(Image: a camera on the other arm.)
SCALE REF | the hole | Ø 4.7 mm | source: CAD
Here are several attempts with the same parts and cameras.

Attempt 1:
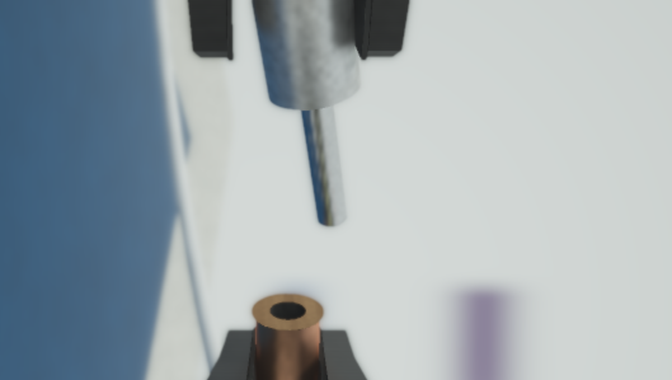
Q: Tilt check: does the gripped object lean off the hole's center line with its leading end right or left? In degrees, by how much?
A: Right, 9.0°
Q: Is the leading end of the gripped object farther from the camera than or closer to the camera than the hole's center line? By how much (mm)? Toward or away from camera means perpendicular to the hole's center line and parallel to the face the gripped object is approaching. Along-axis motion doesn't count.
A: Farther, 5.2 mm
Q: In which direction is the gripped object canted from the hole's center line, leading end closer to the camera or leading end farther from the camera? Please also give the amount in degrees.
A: Farther, 8.9°
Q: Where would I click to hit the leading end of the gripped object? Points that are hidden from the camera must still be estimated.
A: (333, 222)
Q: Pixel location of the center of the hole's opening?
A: (287, 310)

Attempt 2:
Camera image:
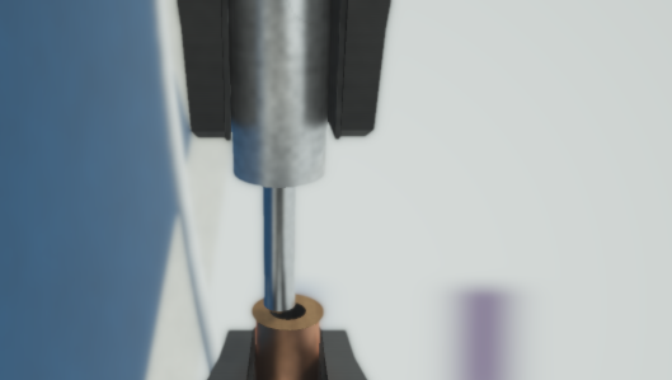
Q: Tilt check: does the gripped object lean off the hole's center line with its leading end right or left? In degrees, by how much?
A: Right, 0.3°
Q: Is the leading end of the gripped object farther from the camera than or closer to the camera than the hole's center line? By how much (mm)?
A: Closer, 1.4 mm
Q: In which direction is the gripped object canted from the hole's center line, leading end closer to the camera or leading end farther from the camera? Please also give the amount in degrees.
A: Closer, 1.0°
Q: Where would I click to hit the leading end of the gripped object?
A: (279, 307)
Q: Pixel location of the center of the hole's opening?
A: (287, 310)

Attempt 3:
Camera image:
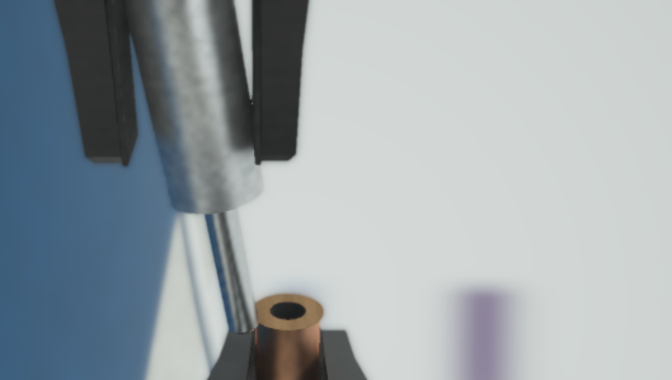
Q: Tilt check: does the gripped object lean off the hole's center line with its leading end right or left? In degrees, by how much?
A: Right, 8.5°
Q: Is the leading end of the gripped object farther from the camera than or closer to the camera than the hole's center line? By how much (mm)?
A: Closer, 4.7 mm
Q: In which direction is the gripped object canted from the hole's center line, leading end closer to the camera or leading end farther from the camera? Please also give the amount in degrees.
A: Farther, 1.0°
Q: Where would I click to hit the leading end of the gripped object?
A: (244, 327)
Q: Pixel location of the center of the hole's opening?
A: (287, 310)

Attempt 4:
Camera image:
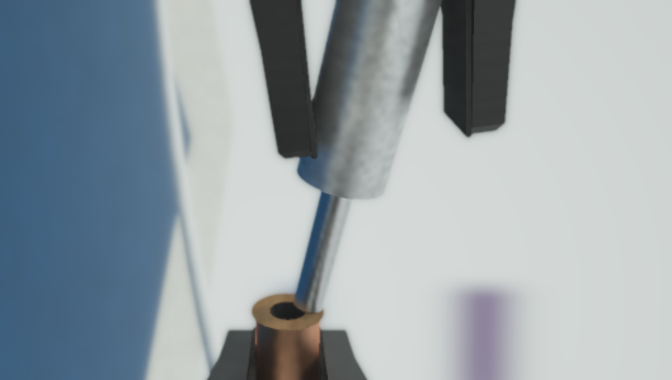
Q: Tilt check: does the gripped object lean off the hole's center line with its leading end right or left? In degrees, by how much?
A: Left, 11.4°
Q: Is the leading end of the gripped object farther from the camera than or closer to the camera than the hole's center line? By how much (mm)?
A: Farther, 0.1 mm
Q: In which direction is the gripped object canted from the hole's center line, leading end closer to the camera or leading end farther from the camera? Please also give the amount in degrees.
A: Farther, 1.0°
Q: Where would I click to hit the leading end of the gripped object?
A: (307, 307)
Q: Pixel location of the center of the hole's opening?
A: (287, 310)

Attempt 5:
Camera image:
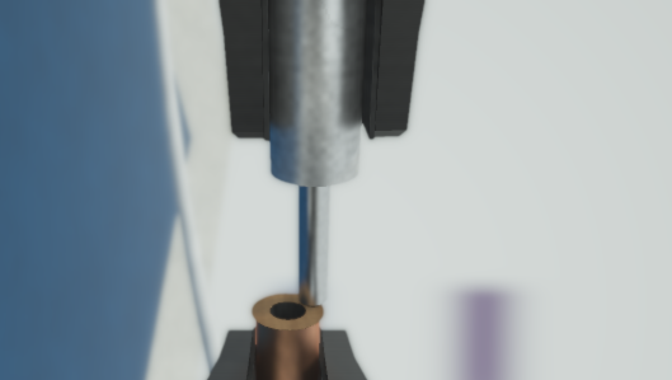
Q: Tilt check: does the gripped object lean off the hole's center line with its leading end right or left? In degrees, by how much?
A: Right, 0.9°
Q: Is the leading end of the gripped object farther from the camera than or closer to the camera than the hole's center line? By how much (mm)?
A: Farther, 2.1 mm
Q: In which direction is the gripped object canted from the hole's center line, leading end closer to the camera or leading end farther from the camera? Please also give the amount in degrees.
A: Closer, 0.7°
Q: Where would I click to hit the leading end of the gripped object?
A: (312, 302)
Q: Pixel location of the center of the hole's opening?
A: (287, 310)

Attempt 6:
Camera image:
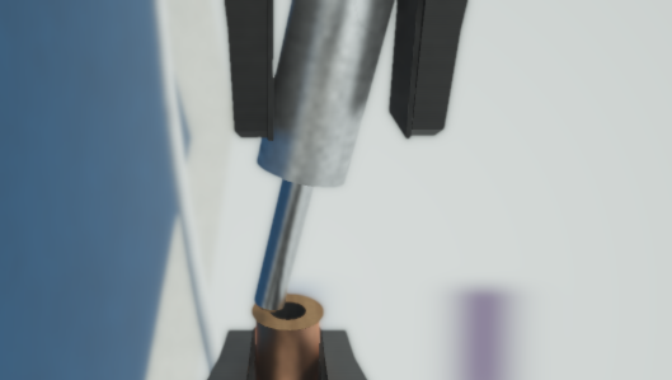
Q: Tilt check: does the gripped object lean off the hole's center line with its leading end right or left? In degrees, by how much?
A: Left, 12.5°
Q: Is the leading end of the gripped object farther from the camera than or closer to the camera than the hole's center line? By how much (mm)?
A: Closer, 1.7 mm
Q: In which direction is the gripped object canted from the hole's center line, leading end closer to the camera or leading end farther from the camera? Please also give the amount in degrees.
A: Closer, 4.2°
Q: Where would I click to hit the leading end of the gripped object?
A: (267, 306)
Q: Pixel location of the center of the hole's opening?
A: (287, 310)
